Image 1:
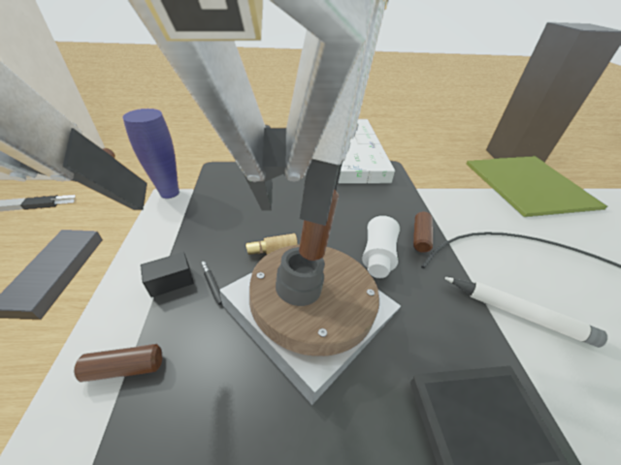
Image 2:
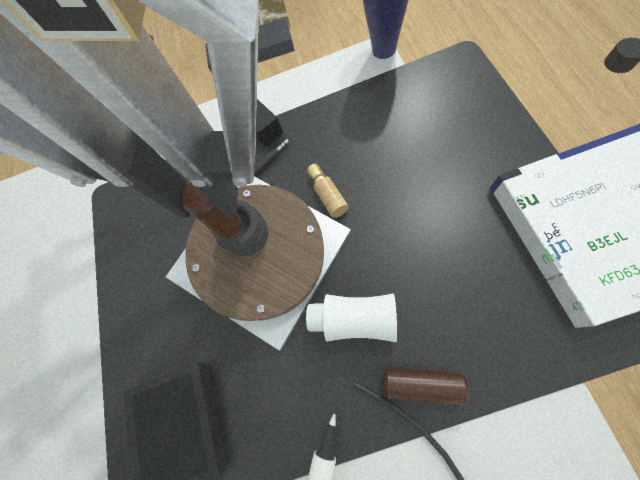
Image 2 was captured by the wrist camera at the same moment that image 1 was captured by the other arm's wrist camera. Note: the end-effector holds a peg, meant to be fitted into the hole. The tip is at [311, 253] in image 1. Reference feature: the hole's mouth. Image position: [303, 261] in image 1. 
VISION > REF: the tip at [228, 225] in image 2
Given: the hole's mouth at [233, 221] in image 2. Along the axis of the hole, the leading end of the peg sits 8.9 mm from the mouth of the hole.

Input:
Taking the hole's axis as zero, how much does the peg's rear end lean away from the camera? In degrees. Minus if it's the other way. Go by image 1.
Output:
2
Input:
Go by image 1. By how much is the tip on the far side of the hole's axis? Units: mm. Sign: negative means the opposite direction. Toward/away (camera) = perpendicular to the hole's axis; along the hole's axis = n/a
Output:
-1
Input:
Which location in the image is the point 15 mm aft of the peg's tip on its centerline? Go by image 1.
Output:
[315, 236]
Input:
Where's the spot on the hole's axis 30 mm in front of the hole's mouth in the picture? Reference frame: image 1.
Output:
[309, 227]
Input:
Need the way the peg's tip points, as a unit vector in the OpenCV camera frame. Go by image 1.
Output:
[-0.15, 0.81, 0.56]
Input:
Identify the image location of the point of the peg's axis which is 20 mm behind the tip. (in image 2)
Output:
[218, 214]
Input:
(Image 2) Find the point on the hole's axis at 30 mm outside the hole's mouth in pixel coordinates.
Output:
[216, 205]
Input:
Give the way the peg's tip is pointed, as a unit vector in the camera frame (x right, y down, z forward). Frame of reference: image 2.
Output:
[0.00, 0.24, 0.97]
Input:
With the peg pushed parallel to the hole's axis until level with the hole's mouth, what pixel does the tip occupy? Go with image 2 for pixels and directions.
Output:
[232, 228]
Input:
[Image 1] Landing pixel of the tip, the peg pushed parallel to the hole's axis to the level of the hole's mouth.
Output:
[309, 263]
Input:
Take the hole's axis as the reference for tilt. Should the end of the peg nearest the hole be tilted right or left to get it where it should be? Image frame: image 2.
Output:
right
